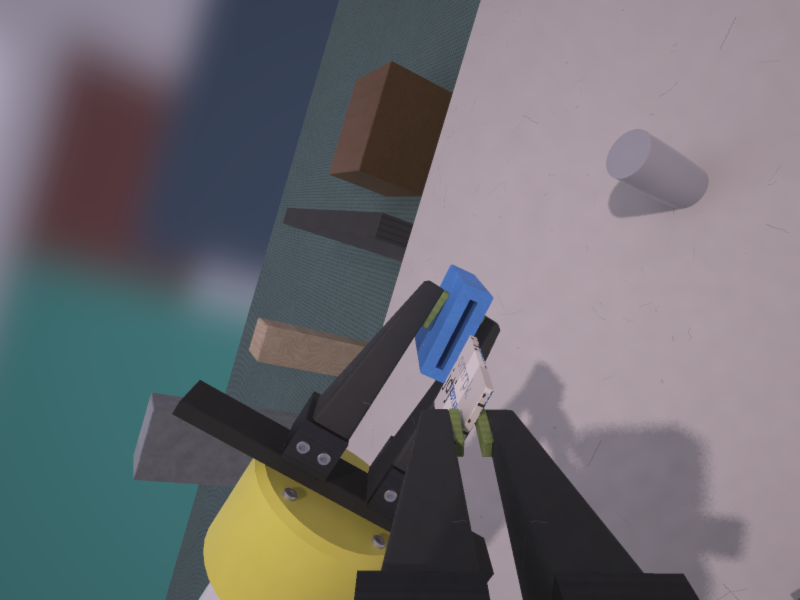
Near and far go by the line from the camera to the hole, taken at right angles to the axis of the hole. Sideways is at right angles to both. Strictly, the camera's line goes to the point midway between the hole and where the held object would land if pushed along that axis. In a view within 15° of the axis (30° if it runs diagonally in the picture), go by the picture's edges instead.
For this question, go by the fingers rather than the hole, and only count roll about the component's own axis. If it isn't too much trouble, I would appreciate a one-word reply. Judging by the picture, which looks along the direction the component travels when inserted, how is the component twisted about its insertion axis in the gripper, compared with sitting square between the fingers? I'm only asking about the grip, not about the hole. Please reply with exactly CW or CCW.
CW
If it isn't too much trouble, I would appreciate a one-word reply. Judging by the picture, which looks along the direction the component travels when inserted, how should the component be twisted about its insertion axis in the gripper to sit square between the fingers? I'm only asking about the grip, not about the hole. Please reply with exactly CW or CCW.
CCW
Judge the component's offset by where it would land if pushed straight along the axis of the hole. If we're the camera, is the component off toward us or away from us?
away from us
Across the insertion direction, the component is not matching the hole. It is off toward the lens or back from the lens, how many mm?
Back from the lens, 6.0 mm.
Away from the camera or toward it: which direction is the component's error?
Away from the camera.
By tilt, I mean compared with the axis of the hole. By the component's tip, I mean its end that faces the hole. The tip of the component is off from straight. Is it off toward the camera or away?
toward
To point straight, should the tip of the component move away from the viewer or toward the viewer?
away
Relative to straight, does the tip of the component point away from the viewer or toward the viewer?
toward
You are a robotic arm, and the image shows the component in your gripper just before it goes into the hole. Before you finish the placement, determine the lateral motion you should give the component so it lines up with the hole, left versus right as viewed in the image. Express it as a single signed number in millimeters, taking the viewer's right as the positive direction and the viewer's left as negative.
+4.1 mm
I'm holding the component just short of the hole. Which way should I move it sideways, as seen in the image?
Right.
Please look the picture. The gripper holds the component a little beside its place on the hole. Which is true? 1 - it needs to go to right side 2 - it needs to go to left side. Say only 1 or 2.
1
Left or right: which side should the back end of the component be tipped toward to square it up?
Right
